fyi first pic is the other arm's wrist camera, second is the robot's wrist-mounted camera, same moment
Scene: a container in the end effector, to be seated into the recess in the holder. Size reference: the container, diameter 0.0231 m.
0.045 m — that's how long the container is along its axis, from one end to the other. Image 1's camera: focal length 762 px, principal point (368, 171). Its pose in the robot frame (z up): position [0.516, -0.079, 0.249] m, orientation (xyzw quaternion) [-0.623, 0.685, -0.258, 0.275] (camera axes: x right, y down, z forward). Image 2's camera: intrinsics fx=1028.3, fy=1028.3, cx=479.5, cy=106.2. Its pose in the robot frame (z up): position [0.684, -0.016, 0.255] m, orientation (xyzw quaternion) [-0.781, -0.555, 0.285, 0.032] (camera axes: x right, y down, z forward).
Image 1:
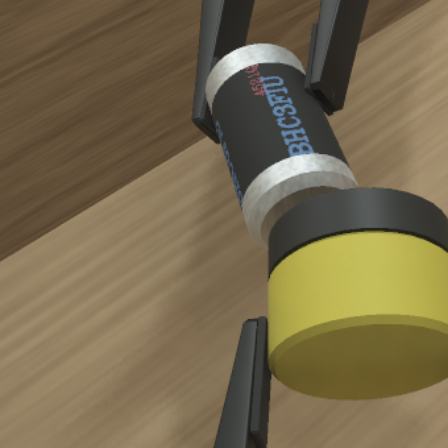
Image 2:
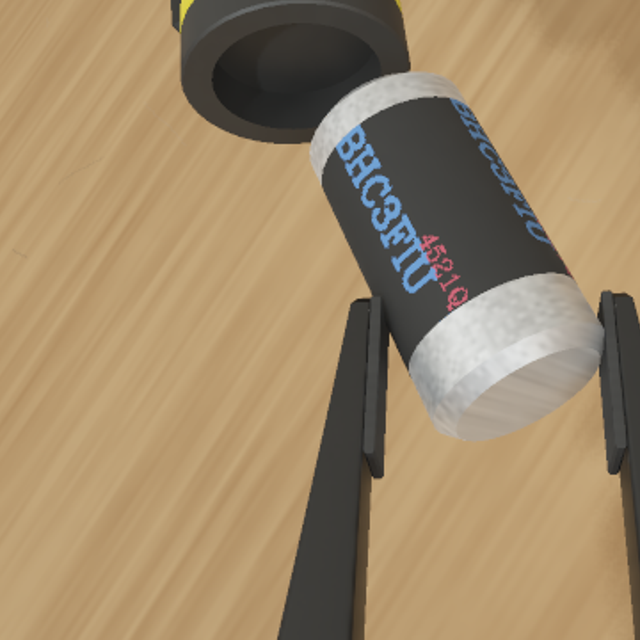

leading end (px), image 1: (308, 221)
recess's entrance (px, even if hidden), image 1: (359, 239)
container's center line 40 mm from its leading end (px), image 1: (259, 93)
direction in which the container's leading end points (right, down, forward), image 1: [0.33, 0.68, -0.65]
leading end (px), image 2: (382, 121)
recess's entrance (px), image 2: (298, 79)
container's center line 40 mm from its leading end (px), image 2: (510, 359)
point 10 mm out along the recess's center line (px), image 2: (302, 135)
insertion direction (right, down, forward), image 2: [-0.16, -0.79, 0.59]
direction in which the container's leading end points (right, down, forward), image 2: [-0.44, -0.71, 0.56]
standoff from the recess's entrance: 8.6 mm
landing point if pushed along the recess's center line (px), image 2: (376, 74)
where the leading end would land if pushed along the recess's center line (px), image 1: (310, 260)

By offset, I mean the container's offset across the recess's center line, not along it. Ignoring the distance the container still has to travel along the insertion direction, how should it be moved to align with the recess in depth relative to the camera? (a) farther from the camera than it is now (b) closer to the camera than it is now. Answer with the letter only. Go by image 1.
b

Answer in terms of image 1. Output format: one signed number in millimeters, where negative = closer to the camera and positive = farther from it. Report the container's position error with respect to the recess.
6.4

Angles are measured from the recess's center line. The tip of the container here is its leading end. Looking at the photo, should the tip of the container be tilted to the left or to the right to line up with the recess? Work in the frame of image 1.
To the left.

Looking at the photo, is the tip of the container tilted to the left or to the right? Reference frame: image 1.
To the right.

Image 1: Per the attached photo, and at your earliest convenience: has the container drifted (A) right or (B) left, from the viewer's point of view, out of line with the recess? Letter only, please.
B

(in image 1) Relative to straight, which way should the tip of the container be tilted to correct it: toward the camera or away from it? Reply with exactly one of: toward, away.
away

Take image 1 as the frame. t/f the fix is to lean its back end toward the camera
true
